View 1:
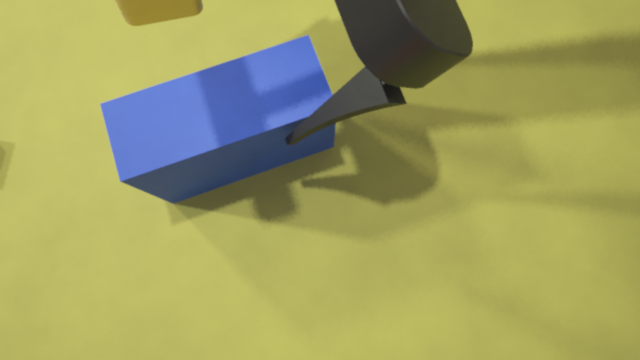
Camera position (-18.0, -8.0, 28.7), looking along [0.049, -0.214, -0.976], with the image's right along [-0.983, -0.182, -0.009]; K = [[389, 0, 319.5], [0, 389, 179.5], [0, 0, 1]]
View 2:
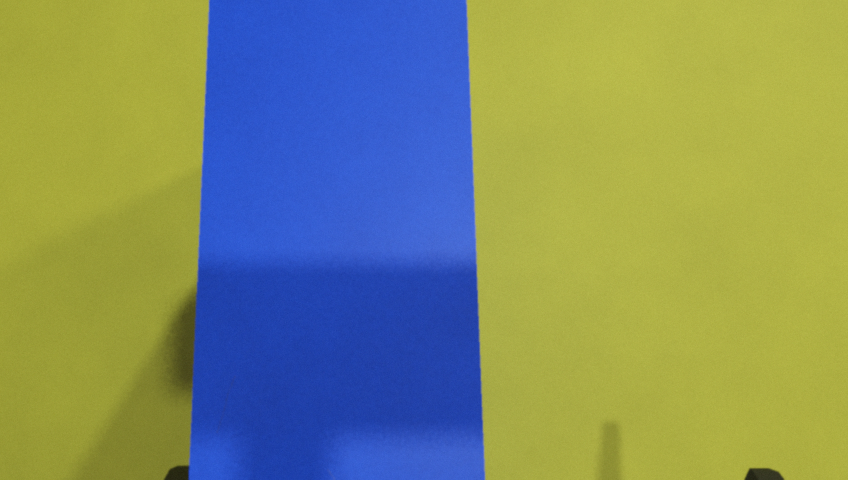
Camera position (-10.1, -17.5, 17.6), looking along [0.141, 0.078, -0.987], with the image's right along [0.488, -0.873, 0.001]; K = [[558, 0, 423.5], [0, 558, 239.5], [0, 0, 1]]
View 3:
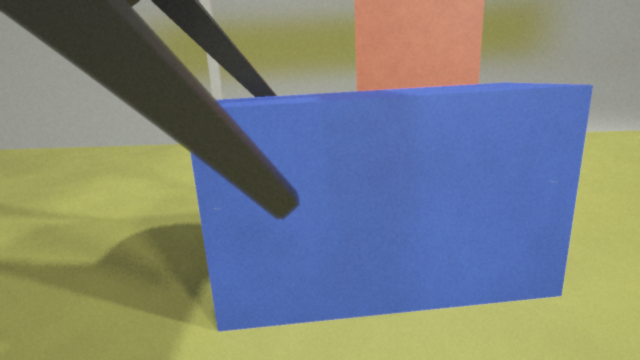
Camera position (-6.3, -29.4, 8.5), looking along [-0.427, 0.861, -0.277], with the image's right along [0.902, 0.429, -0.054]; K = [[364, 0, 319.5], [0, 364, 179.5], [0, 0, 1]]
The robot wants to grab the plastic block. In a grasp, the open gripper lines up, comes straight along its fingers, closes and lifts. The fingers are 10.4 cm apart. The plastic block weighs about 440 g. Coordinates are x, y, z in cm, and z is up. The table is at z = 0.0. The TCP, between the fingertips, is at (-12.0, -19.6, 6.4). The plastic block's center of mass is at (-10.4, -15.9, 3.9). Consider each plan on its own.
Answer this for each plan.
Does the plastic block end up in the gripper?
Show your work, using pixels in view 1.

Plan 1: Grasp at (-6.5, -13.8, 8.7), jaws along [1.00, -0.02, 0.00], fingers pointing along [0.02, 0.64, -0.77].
Open fingertips: (45, 104) and (227, 140)
Their height above the table: 8.7 cm
Way in: clear.
Between the pads: nothing. They close 1.1 cm short of it.
Answer: No

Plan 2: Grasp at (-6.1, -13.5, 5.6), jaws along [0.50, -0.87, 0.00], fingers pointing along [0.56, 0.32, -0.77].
Open fingertips: (131, 71) and (172, 222)
Their height above the table: 5.6 cm
Way in: clear.
The fingers overlap it by 2.9 cm from their tips.
Width at the pads: 4.8 cm
Once gripped, the pads press on it head-on.
Weight: about 440 g
Center of mass: (233, 128)
The pads can hold that.
Answer: Yes

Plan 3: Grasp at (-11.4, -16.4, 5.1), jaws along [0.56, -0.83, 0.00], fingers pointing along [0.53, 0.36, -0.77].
Open fingertips: (218, 51) and (276, 190)
Their height above the table: 5.1 cm
Way in: clear.
The fingers overlap it by 3.7 cm from their tips.
Width at the pads: 5.0 cm
Once gripped, the pads press on it head-on.
Weight: about 440 g
Center of mass: (233, 128)
The pads can hold that.
Answer: Yes

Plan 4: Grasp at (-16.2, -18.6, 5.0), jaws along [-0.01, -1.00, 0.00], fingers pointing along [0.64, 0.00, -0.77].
Open fingertips: (309, 174) and (339, 29)
Their height above the table: 5.0 cm
Way in: clear.
The fingers overlap it by 1.7 cm from their tips.
They meet a corner or a slope.
That's too steep for friction to hold.
Answer: No

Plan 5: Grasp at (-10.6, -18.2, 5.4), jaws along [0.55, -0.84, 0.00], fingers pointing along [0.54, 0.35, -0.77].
Open fingertips: (213, 23) and (268, 159)
Their height above the table: 5.4 cm
Way in: clear.
The fingers overlap it by 3.3 cm from their tips.
Width at the pads: 5.1 cm
Once gripped, the pads press on it about 5° from head-on.
Weight: about 440 g
Center of mass: (233, 128)
The pads can hold that.
Answer: Yes
